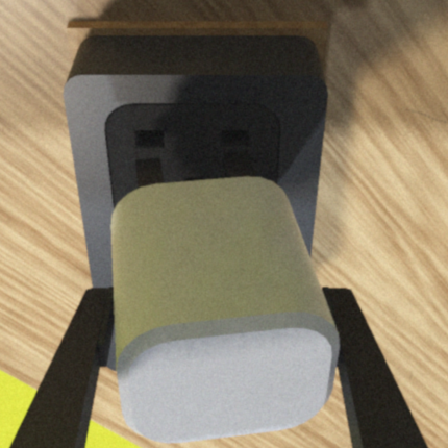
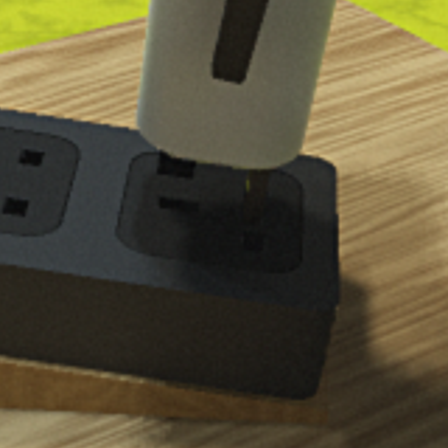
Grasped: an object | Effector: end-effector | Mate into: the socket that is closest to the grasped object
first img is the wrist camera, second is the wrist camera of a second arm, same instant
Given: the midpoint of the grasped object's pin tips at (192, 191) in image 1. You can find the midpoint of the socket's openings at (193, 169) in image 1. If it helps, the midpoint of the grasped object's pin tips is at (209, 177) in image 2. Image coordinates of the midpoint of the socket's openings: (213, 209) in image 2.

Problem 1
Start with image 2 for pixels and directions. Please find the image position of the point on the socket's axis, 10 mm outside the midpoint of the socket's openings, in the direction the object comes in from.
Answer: (220, 168)
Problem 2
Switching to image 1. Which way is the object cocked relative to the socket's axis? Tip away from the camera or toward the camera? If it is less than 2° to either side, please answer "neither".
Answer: neither
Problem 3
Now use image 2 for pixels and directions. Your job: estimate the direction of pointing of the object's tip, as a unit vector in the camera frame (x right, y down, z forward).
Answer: [-0.11, 0.65, 0.75]
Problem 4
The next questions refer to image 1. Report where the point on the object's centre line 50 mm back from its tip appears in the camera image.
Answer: (220, 333)
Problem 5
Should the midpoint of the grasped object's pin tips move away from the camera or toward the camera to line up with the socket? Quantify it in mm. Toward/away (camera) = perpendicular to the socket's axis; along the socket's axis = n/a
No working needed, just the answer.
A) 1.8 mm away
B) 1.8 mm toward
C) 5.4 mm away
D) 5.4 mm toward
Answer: B
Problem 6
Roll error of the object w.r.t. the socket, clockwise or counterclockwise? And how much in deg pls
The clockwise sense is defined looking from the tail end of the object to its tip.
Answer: 0°
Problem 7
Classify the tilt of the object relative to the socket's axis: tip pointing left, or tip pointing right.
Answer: left
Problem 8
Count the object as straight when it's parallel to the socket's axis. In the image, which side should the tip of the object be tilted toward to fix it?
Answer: Right
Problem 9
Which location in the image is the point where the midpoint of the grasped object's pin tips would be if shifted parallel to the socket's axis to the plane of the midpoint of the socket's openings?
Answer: (193, 174)
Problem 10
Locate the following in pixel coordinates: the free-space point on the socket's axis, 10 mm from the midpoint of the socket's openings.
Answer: (192, 191)
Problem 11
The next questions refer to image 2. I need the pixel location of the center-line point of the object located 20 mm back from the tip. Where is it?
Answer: (223, 98)
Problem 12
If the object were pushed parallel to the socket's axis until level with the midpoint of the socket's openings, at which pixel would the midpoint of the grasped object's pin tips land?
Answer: (205, 207)
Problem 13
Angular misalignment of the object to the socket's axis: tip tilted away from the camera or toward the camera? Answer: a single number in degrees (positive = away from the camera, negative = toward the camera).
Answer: 8
